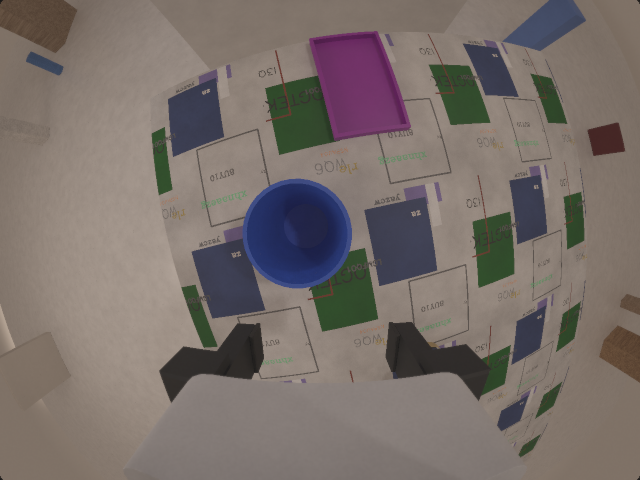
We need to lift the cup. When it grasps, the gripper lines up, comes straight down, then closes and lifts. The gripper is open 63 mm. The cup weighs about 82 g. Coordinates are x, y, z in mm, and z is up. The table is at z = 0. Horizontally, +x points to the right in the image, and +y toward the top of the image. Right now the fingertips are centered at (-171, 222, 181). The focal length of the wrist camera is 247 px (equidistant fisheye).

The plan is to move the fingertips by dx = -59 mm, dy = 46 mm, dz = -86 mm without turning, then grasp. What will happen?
It's held firmly, and lifts cleanly.

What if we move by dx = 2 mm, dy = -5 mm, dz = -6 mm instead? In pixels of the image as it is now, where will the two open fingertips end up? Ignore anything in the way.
(269, 343) and (386, 342)

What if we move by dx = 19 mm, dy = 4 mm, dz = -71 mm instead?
(307, 291) and (388, 290)

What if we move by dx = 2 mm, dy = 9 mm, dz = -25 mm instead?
(273, 307) and (380, 306)

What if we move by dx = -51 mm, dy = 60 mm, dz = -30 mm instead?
(191, 220) and (290, 217)

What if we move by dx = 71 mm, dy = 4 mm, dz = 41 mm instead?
(431, 382) and (544, 351)

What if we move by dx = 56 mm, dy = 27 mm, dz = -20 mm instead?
(369, 281) and (467, 275)

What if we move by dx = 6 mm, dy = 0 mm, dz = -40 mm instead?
(285, 311) and (381, 310)

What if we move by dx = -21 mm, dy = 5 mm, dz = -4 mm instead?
(226, 326) and (346, 330)
